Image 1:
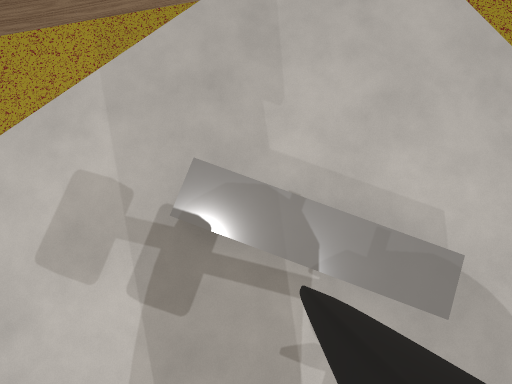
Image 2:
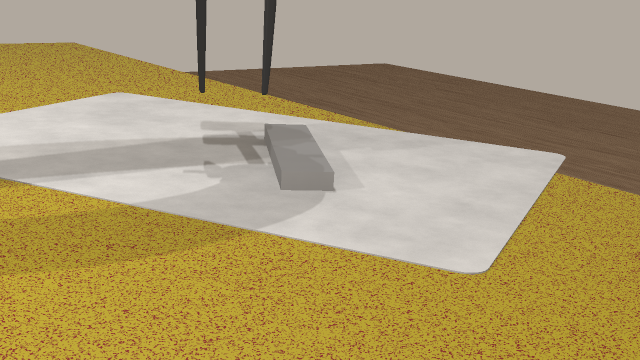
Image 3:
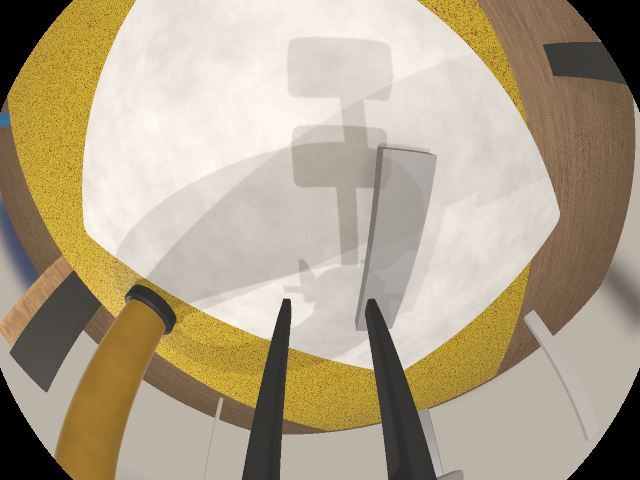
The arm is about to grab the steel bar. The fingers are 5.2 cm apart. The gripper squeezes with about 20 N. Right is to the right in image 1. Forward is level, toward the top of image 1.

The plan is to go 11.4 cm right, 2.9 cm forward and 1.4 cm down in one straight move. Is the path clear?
Yes
